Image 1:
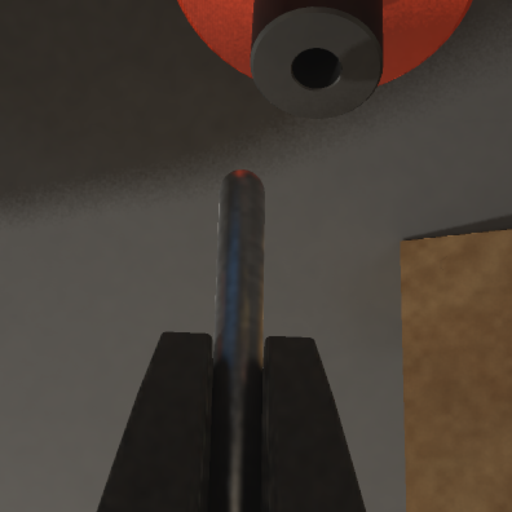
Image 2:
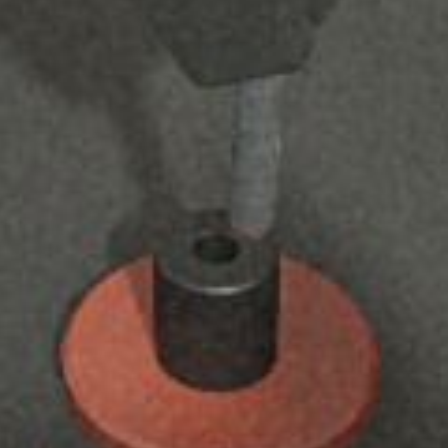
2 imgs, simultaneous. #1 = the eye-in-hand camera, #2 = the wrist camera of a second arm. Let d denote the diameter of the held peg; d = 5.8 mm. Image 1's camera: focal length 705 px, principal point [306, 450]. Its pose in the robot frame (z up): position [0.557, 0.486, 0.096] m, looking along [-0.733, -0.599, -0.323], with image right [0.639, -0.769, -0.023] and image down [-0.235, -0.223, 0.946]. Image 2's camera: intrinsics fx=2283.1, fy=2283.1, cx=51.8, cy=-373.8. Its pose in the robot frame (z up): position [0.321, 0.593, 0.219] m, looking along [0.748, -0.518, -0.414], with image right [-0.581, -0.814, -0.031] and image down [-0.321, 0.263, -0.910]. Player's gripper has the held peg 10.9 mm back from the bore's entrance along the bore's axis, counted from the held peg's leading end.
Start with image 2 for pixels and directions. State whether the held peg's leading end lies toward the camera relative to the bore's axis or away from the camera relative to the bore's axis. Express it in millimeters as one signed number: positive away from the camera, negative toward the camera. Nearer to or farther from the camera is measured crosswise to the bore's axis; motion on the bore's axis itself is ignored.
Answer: -10

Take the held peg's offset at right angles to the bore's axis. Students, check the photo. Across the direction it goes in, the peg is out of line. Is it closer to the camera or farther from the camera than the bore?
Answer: Closer

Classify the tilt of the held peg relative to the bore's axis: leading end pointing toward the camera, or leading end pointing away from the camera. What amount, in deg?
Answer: toward, 1°

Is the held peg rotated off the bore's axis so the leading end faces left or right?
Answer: left

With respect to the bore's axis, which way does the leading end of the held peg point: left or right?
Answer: left

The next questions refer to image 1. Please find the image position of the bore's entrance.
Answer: [316, 70]

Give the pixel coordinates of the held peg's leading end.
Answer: [242, 174]

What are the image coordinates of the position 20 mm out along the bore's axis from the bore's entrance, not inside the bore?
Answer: [313, 204]

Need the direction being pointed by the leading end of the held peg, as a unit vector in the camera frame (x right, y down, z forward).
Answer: [0.00, -0.96, 0.28]

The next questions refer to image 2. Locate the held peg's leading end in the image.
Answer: [250, 231]

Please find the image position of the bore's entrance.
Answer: [216, 247]

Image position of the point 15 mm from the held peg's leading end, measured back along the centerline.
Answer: [256, 131]

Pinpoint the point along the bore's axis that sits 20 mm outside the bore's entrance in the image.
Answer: [215, 121]

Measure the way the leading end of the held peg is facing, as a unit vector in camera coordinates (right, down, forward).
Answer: [-0.02, 0.92, 0.40]

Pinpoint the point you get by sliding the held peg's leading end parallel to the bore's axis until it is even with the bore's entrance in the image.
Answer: [249, 301]

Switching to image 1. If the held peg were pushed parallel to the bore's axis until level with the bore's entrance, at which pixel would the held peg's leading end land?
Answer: [246, 107]

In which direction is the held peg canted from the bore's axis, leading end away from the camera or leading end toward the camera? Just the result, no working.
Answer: toward

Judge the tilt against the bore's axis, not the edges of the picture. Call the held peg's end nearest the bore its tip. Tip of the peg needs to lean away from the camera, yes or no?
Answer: Yes

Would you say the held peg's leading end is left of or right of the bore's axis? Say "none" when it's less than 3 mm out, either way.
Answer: left

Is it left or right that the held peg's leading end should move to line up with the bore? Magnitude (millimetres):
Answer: right, 9 mm
